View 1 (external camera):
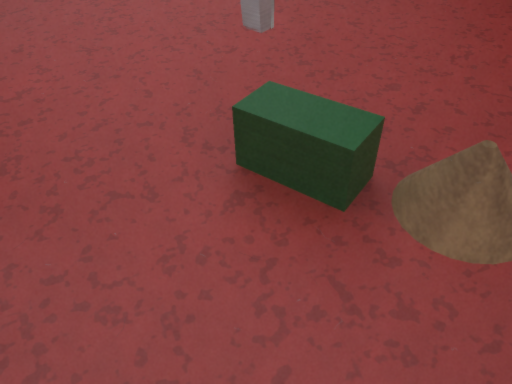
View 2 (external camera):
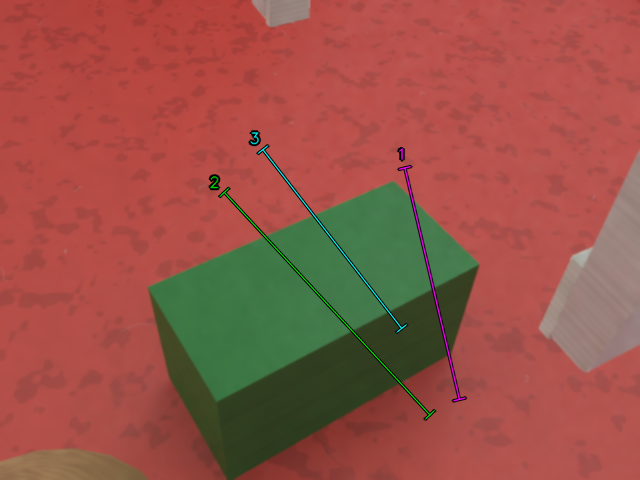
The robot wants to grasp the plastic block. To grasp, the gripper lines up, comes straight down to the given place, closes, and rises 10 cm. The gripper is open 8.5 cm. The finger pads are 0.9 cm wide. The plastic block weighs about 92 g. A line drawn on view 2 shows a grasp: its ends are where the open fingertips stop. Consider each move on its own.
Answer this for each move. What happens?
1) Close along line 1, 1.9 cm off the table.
It slips out as the fingers close.
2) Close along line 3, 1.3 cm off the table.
A finger hits the plastic block on the way in.
